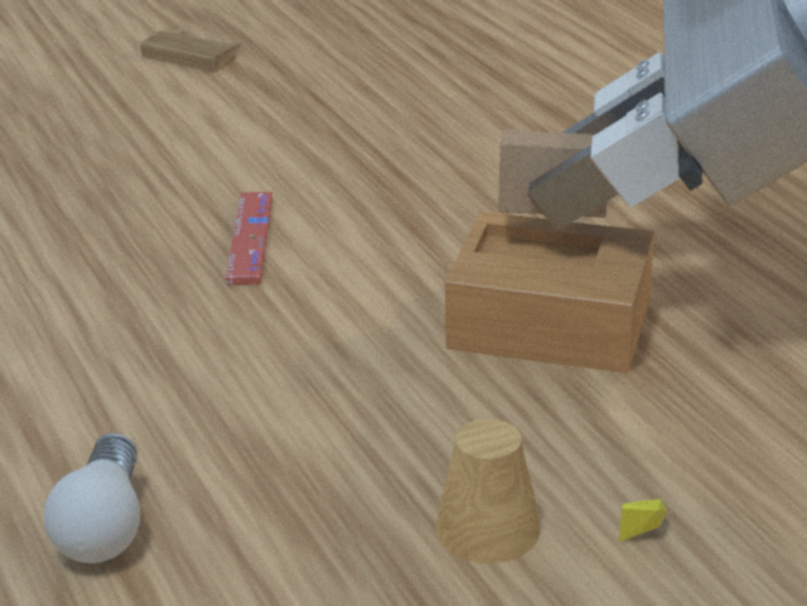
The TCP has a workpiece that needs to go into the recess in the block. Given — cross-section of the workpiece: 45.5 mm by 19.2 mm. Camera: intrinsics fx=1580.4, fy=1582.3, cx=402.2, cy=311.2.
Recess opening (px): (538, 244)
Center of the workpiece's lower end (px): (552, 207)
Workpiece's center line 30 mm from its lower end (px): (556, 140)
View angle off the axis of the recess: 59.7°
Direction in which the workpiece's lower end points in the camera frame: [-0.01, 0.91, 0.41]
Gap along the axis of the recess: 12.5 mm
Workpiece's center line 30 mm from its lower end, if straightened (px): (554, 144)
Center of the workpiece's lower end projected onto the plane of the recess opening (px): (551, 232)
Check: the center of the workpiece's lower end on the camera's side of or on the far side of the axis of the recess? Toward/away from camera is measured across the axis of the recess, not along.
Far side
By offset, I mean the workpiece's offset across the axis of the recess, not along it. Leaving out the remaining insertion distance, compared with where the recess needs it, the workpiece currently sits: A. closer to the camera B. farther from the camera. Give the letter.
B
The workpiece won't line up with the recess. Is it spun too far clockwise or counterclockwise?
It's spun 8.3° too far counterclockwise.
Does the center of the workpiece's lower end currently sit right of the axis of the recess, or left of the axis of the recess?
Right
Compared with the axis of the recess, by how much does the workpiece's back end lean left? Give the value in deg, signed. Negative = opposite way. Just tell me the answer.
-1.3
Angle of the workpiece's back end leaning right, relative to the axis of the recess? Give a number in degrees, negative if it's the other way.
1.3
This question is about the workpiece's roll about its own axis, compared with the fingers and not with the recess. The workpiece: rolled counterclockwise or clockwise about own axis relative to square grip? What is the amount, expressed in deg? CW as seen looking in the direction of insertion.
Clockwise, 0.1°
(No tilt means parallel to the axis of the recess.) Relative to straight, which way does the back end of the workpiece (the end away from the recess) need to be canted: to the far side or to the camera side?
Camera side
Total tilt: 8.6°
